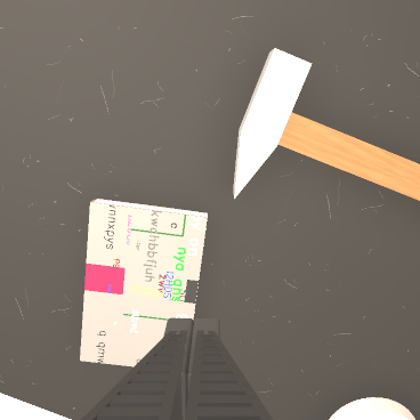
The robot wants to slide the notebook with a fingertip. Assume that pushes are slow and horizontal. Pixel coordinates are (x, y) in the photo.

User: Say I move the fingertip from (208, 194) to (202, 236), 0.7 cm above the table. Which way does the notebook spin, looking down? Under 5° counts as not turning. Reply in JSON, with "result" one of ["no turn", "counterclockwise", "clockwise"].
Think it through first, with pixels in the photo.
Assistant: In the photo, it goes mostly down.
The center of mass is at (142, 288).
The push's line passes right of the center of mass.
Pushing down, right of the center of mass, turns it clockwise.
Answer: {"result": "clockwise"}
